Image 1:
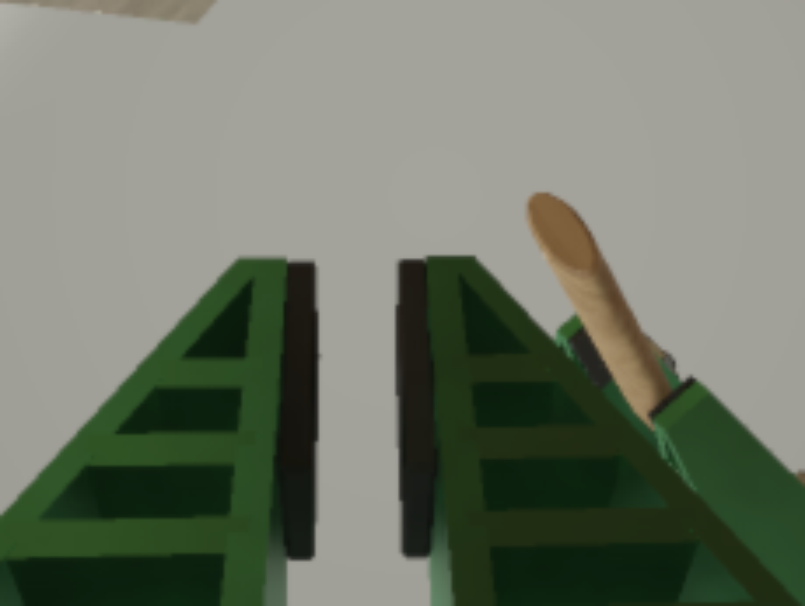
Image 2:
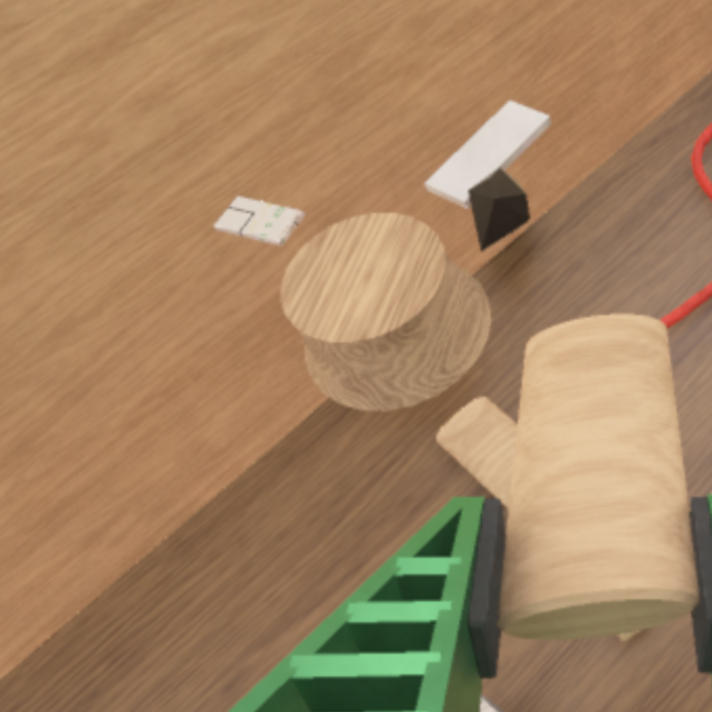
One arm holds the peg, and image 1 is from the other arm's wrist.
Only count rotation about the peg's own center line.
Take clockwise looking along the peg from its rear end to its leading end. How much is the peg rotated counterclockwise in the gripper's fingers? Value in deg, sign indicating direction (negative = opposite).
+10.8
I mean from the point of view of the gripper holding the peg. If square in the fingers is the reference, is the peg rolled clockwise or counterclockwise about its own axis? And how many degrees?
10.8° counterclockwise
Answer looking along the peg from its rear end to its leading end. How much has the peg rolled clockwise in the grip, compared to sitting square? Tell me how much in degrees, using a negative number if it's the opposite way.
-10.8
